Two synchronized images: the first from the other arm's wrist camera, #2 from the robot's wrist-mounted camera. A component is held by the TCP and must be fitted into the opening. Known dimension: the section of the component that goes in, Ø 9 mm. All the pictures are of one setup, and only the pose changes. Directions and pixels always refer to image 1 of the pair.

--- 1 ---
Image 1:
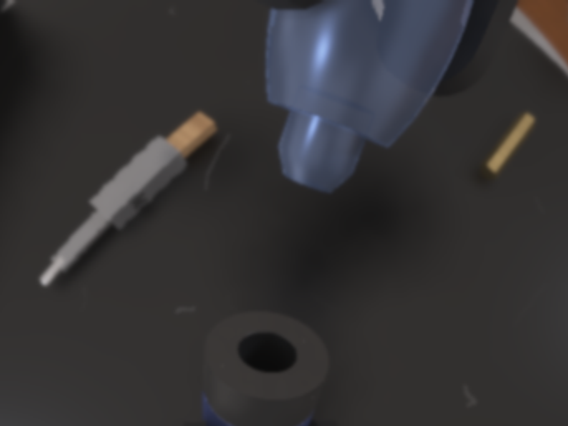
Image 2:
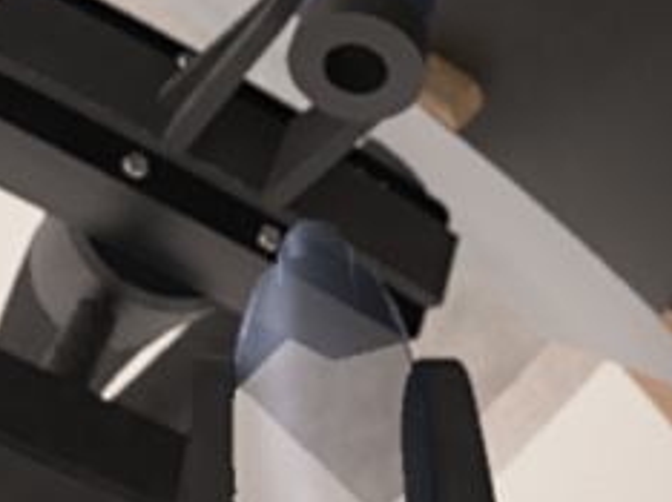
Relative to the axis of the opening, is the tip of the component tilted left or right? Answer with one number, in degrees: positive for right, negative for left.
-11

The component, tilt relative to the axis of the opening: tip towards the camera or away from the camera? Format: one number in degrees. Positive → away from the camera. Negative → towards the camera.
-12
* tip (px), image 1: (307,182)

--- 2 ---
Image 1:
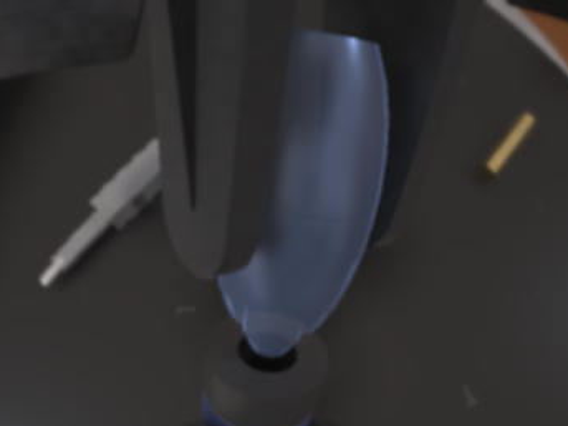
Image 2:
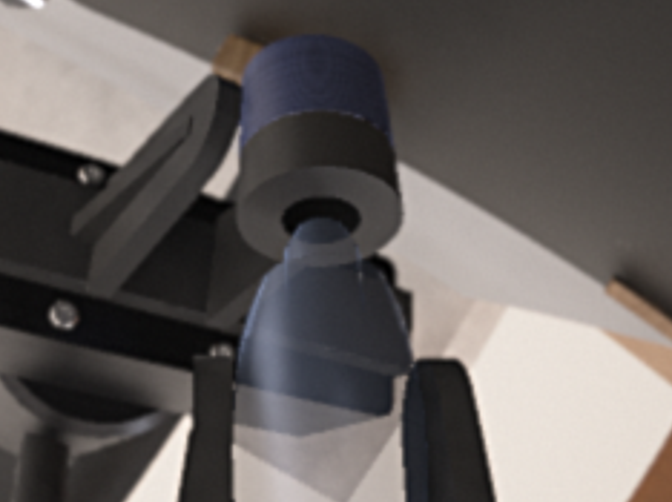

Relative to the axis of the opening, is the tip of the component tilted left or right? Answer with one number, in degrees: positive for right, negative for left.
0

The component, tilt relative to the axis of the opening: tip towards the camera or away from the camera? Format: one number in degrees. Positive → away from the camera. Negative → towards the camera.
0
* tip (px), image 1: (269,344)

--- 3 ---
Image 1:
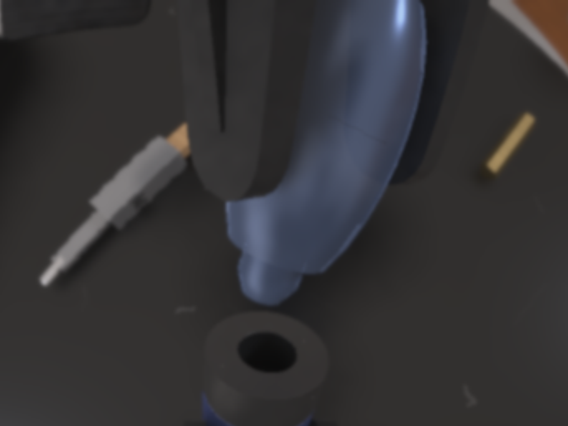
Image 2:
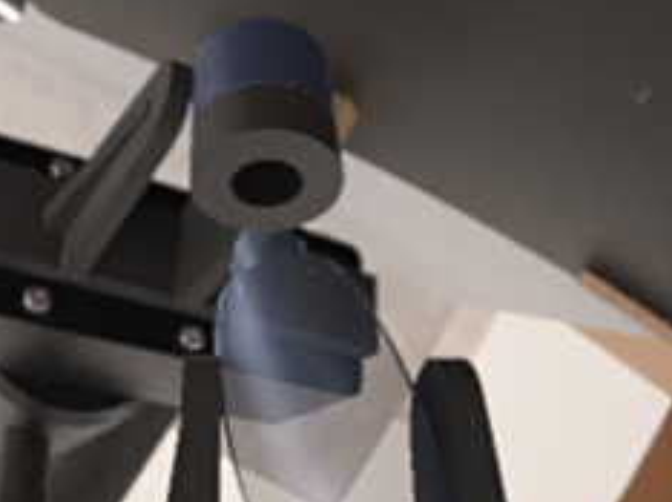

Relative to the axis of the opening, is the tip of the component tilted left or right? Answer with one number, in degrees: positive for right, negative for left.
-11

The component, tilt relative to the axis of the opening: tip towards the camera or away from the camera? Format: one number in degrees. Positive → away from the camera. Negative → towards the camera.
-9
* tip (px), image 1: (261,294)
